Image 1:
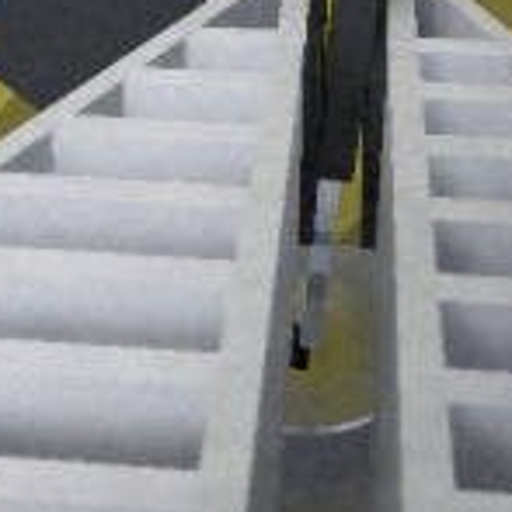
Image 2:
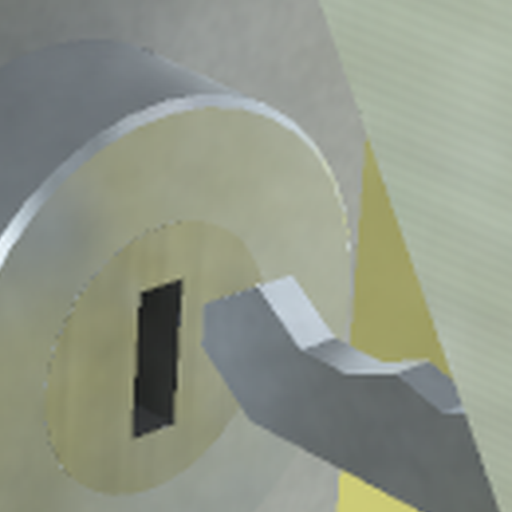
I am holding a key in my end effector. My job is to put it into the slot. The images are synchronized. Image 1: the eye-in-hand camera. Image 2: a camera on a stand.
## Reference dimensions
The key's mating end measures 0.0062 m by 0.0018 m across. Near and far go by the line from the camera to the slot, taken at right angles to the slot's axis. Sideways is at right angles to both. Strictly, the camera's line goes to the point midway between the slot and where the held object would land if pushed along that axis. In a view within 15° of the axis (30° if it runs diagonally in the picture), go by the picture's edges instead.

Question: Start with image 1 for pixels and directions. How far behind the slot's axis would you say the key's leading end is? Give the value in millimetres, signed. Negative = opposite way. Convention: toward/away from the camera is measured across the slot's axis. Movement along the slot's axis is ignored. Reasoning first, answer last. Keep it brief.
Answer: Image 1: tip at x=309, y=340, slot at x=298, y=346
Image 2: tip at x=219, y=319, slot at x=156, y=358
Let g be the gap along the axis, d the offset away from image 1's camera, and s the offset to the right in image 1
s ≈ 1.0 mm
In image 1 it looks 0.6 mm out along the axis: 0.73 g + 0.69 d = 0.6
In image 2 it looks -2.6 mm across the axis (down is positive): 0.83 d + 0.55 s = -2.6
Solving: g = 4.4 mm, d = -3.8 mm
=> -3.8

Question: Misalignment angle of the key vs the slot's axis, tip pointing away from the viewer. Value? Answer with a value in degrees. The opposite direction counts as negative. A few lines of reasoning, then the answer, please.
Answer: Tip at x=309, y=340
30 mm back along its center line: x=340, y=86
If it were straight, that would be at x=340, y=86
The difference has a component of 0.0 px toward the viewer
At about 6.06 px/mm, that's 0.0 / 6.06 = 0.0 mm
Its back end leans asin(0.0 / 30) = 0° that way
=> 0

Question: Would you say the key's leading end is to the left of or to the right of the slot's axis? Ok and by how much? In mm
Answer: Right, 1.0 mm

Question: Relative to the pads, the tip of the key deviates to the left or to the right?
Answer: Left
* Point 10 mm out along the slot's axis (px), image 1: x=307, y=271
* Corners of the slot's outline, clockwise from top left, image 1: x=289, y=322, x=312, y=324, x=308, y=371, x=284, y=368
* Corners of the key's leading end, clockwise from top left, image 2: x=203, y=304, x=237, y=292, x=235, y=334, x=201, y=345
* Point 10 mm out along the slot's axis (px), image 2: x=325, y=448
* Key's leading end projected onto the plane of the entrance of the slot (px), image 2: x=145, y=280
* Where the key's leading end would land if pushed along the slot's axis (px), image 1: x=305, y=373
